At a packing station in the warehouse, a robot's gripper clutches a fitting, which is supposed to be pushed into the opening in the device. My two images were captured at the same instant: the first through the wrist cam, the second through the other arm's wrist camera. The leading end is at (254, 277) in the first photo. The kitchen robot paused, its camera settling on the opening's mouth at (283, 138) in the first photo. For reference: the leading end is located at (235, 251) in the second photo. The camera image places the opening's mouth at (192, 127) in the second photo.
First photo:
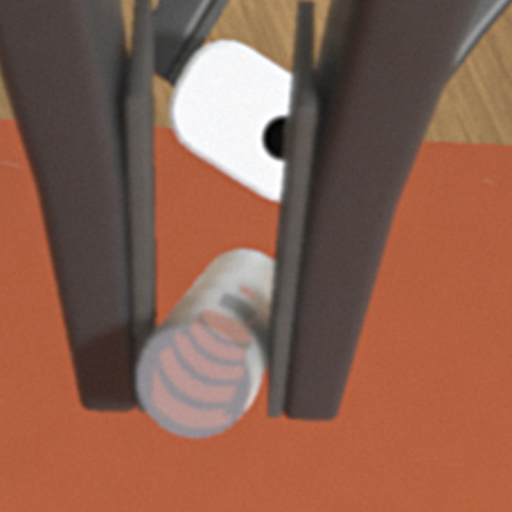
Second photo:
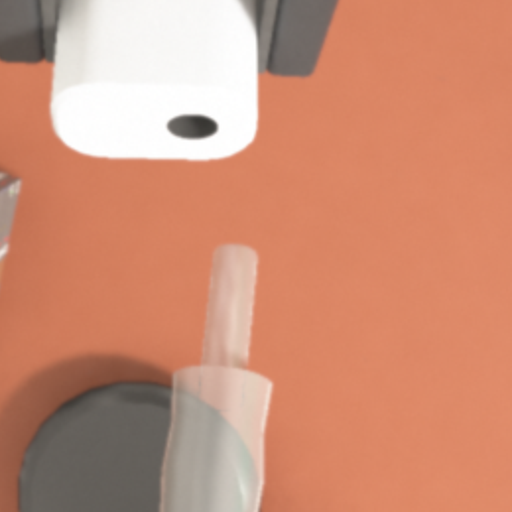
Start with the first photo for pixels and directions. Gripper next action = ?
Swing the fitting's back end 6° to the right, pivoting on its leading end. Shift the fitting 4.1 mm to the right and 17.4 mm toward the top of the picture. Then push it straight in.
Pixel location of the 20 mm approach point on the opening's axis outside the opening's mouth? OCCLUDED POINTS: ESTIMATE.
(290, 146)
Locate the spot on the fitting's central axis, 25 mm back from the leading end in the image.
(236, 308)
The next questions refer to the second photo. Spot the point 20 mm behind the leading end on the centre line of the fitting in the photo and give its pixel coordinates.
(219, 412)
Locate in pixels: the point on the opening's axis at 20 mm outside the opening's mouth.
(188, 293)
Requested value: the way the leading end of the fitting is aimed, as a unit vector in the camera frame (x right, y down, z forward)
[0.10, -0.92, 0.38]
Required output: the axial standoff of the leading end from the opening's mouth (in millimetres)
7.2
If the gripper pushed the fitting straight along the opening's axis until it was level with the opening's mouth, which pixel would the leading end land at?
(236, 198)
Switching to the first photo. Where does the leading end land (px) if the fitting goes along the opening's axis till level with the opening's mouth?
(253, 270)
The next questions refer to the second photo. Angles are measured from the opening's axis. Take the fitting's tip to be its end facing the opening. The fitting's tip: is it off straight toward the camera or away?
Toward, by 3°.
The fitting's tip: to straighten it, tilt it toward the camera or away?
Away, by 3°.
